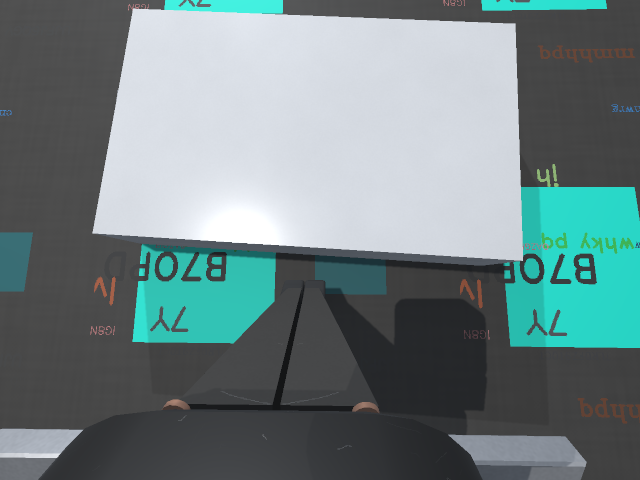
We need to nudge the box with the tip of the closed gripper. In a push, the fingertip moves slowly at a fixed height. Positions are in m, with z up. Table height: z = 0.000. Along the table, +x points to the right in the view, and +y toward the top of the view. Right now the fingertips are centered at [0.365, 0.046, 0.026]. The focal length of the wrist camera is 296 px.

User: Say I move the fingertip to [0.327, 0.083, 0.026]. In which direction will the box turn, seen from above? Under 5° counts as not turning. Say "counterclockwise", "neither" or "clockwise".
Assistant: clockwise

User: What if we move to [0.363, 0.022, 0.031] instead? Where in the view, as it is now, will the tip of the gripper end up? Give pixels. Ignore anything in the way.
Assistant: [299, 346]

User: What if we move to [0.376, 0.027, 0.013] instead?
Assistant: [329, 329]
